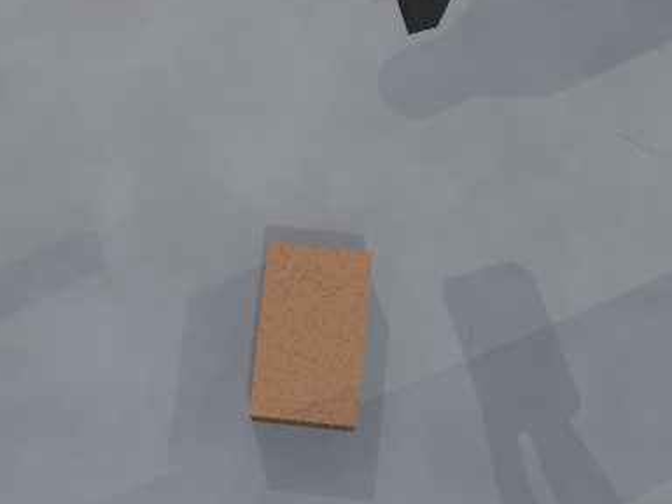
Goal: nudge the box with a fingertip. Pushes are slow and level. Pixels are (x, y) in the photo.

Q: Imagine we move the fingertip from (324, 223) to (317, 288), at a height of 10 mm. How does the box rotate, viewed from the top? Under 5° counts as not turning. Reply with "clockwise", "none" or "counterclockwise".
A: none
